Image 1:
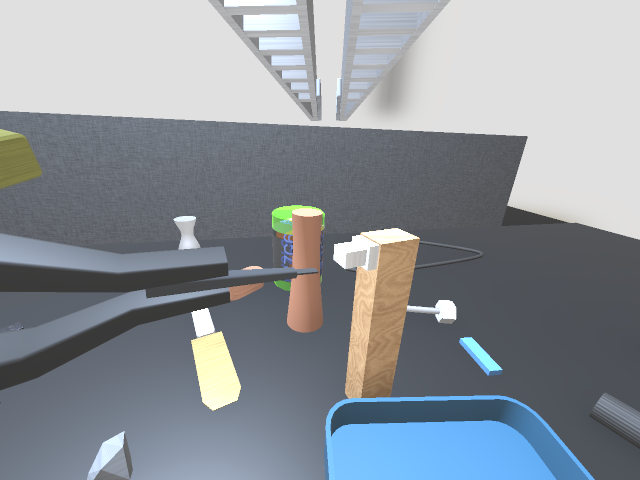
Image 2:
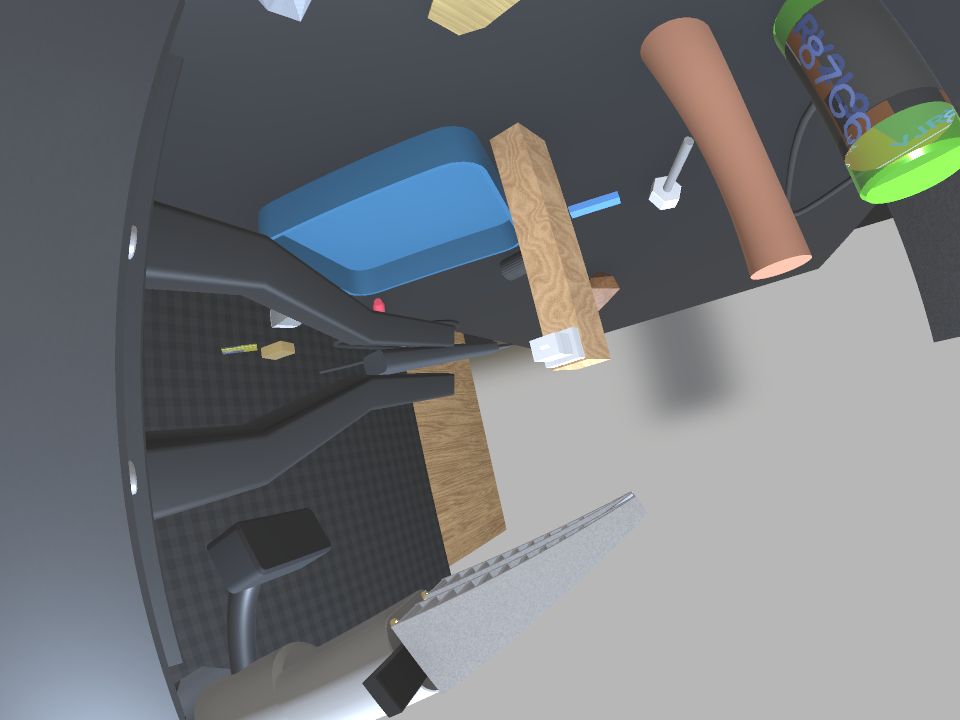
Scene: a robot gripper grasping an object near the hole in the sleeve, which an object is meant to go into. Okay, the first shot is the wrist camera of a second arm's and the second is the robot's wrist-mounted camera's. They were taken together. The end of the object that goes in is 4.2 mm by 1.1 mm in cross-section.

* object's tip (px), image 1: [316, 270]
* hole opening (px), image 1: [339, 256]
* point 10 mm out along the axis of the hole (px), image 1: [320, 259]
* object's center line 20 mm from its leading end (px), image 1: [271, 274]
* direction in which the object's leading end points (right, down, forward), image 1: [0.89, -0.04, 0.45]
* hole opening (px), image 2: [544, 347]
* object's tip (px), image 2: [508, 345]
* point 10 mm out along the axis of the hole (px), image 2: [529, 346]
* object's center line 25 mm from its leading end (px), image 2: [464, 351]
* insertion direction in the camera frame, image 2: [0.61, 0.00, 0.79]
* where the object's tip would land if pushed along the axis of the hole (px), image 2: [530, 346]
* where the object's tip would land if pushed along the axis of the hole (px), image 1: [345, 265]
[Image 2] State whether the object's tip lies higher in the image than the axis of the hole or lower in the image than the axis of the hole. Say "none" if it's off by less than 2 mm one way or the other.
none
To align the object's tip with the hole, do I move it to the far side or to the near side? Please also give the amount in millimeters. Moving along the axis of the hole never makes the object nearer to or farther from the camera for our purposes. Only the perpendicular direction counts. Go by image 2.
6 mm to the near side
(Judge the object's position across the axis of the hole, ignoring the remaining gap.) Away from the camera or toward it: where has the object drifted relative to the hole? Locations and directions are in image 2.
Away from it
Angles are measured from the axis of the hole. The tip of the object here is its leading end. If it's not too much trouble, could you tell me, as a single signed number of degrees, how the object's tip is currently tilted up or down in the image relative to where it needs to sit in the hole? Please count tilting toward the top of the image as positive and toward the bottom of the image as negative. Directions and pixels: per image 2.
+6°
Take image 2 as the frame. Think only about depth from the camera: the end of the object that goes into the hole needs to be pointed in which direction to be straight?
Toward the camera
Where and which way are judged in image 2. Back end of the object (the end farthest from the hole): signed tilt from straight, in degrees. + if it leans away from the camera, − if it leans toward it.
-2°
